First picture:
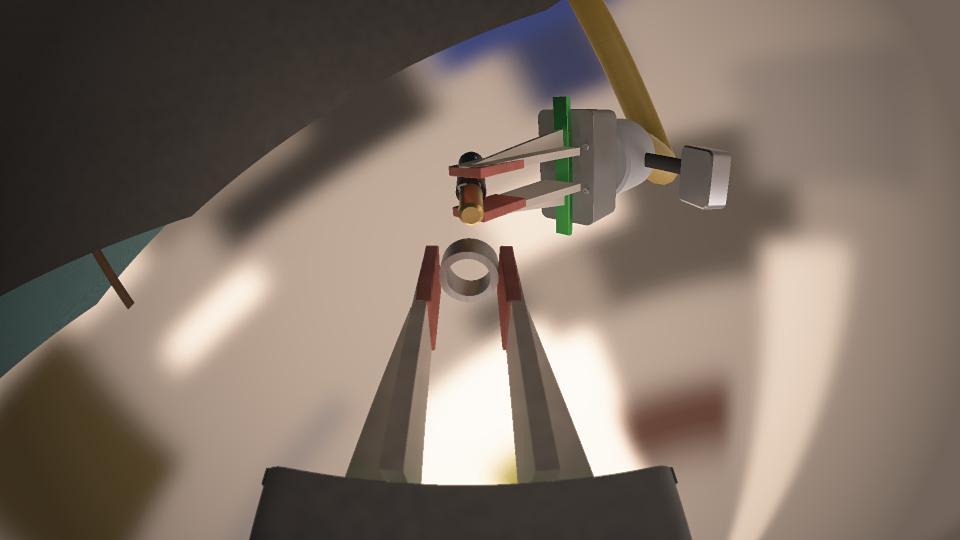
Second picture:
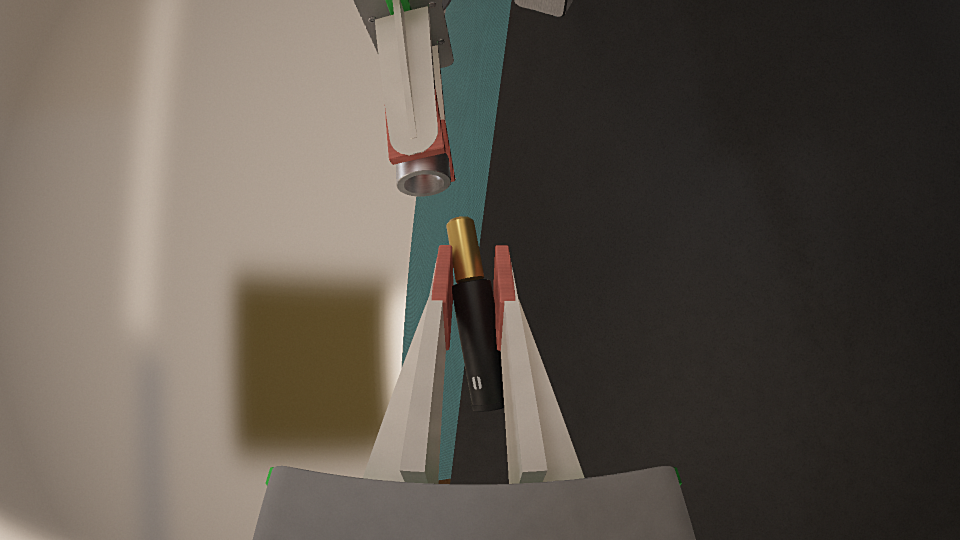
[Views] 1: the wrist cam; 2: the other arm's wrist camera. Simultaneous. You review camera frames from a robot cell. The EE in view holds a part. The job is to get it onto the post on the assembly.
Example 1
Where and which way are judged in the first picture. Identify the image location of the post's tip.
(471,215)
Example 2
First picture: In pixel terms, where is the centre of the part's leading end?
(470,263)
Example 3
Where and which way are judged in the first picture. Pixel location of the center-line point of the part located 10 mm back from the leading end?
(468,274)
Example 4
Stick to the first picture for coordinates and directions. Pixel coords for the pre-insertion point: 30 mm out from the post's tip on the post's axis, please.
(471,246)
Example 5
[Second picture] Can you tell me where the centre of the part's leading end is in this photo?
(423,184)
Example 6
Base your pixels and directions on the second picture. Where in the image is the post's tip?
(459,220)
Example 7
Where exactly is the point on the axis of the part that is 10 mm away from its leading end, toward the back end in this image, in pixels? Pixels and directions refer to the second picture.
(422,167)
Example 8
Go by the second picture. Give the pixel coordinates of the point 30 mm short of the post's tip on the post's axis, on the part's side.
(450,163)
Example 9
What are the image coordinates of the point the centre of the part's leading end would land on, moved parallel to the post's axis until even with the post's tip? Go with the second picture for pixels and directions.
(429,226)
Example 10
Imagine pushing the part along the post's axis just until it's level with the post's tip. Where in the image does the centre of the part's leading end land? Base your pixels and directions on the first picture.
(470,239)
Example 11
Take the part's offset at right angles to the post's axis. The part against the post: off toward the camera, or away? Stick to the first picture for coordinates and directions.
away
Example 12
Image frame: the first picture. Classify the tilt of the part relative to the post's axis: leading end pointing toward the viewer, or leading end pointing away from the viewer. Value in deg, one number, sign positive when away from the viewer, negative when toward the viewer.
3
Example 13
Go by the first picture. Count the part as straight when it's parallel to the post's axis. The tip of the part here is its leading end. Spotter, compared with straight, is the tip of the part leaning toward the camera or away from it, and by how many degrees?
Away from the camera, 3°
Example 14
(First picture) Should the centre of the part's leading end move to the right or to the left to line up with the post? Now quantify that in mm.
0.3 mm right
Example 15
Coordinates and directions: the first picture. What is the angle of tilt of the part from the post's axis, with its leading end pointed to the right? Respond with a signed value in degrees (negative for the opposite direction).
4
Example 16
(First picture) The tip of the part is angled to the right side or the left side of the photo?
It is angled to the right side.
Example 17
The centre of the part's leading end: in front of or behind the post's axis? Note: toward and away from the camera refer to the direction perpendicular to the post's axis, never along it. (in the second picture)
Behind
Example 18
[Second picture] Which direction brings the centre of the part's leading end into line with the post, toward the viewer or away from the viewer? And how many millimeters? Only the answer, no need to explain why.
2.0 mm toward
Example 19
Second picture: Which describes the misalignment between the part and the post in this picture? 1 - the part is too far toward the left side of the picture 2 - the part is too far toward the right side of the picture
1
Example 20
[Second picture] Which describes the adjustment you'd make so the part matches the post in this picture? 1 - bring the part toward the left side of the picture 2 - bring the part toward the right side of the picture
2
